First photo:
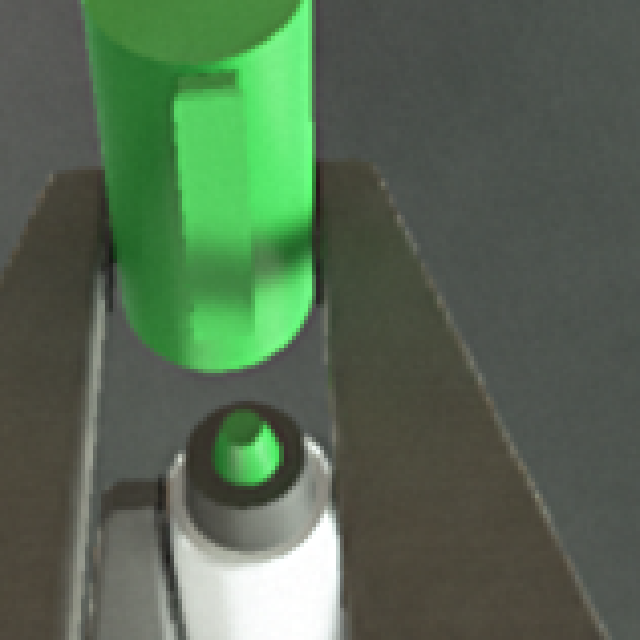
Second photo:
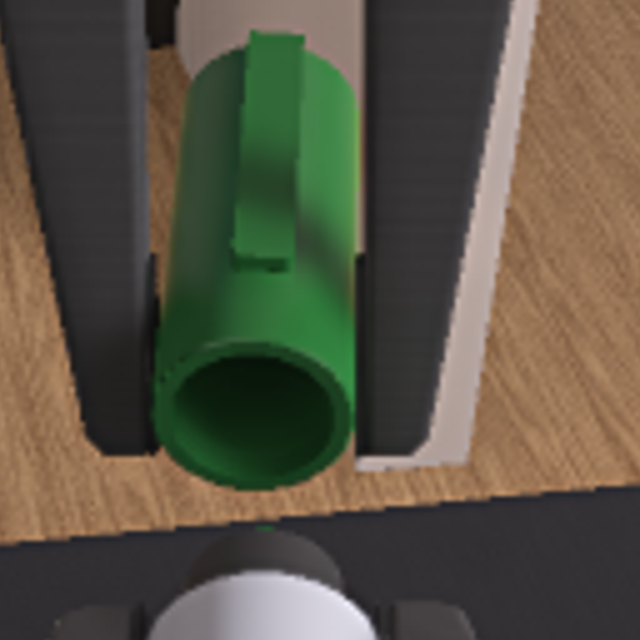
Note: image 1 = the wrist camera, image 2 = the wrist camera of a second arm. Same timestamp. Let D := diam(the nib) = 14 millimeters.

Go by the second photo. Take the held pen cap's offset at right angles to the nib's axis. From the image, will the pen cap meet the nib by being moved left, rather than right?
No
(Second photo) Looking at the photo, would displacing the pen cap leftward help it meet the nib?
No
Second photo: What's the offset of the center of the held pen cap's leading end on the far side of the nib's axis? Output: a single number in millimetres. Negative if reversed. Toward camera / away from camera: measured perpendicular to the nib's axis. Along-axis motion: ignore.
+2.9
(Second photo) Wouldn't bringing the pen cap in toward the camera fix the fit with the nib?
Yes
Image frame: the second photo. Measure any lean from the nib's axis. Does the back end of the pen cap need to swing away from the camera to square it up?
Yes
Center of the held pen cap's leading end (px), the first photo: (216,287)
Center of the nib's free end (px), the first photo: (243,428)
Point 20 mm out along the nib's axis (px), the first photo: (230,318)
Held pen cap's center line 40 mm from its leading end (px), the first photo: (198,28)
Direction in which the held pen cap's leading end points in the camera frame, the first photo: [0.01, 0.64, 0.77]
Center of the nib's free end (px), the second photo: (264,547)
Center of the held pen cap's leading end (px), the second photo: (252,418)
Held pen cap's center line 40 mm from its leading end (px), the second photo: (268,158)
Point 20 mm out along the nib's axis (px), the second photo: (265,399)
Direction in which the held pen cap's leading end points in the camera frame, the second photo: [-0.02, 0.64, -0.77]
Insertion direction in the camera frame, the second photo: [0.01, 0.60, -0.80]
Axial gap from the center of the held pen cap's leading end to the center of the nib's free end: 21.1 mm
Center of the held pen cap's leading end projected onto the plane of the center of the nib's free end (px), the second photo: (249,574)
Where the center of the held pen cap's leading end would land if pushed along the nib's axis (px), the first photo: (230,404)
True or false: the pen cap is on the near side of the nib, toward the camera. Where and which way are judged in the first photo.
False
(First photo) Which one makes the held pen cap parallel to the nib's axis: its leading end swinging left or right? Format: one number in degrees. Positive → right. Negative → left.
+1
